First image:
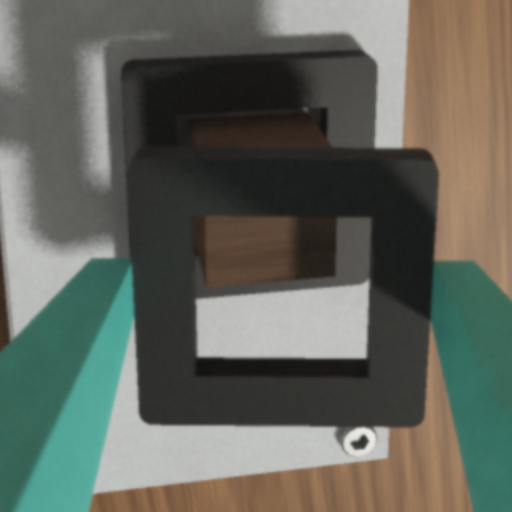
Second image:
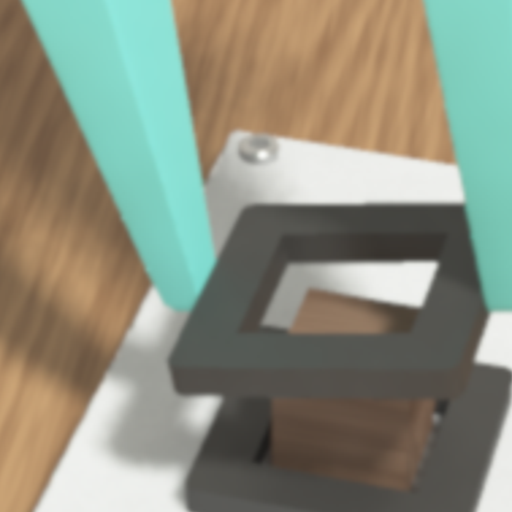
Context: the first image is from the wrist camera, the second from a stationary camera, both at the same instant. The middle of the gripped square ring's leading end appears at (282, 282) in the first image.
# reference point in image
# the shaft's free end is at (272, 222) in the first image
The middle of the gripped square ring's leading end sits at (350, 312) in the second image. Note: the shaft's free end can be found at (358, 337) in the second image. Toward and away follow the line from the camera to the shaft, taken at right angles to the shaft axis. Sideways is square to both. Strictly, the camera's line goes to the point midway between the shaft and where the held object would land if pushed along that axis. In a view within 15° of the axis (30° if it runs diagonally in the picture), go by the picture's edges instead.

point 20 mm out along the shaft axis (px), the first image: (307, 298)
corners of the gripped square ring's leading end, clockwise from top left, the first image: (132, 145), (434, 147), (419, 406), (144, 404)
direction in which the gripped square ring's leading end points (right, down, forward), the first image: [0.01, -0.31, 0.95]
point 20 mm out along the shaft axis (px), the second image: (364, 197)
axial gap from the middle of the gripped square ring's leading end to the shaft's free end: 7.0 mm
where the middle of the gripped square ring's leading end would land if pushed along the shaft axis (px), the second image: (348, 360)
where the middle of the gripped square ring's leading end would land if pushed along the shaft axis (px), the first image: (271, 256)

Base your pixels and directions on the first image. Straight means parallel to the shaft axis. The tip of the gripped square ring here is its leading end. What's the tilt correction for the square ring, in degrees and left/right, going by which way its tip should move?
10.6° left

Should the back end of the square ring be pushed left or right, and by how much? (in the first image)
Right, 10.6°

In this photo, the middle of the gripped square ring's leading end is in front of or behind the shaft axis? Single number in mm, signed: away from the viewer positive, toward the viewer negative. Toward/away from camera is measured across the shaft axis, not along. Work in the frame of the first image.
4.3

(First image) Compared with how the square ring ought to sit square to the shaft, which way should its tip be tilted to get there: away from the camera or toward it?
Toward it

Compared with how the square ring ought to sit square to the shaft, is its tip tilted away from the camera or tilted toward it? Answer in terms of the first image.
Away from the camera

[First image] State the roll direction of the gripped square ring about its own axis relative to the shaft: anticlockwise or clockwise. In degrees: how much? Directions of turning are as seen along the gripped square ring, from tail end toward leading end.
0.0°

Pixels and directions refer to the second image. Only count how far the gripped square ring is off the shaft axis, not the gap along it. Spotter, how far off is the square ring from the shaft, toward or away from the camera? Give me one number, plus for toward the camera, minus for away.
+4.5 mm

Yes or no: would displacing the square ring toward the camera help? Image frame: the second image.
No
